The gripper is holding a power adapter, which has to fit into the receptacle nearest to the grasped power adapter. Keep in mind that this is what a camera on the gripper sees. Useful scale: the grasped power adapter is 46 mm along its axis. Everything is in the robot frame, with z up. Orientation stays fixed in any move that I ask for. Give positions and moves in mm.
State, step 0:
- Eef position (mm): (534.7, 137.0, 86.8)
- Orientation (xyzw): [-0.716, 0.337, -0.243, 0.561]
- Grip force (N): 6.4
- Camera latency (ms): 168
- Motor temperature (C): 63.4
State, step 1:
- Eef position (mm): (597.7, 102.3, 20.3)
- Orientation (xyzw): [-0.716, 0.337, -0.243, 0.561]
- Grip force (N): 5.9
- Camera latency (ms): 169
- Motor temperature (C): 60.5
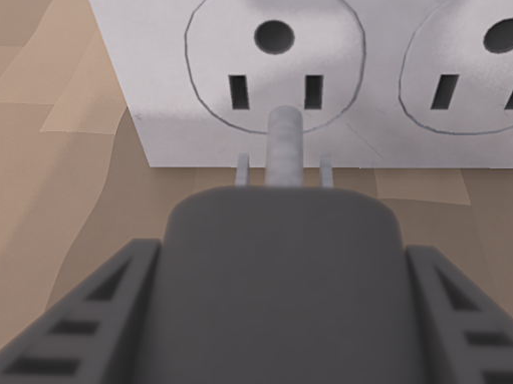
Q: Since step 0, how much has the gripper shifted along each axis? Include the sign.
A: (63.0, -34.7, -66.5)

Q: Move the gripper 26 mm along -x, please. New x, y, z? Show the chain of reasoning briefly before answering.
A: Now at (597.7, 102.3, 20.3)
Move by (-26.0, 0.0, 0.0)
x: 597.7 - 26.0 = 571.7
y: 102.3 + 0.0 = 102.3
z: 20.3 + 0.0 = 20.3
Answer: (571.7, 102.3, 20.3)
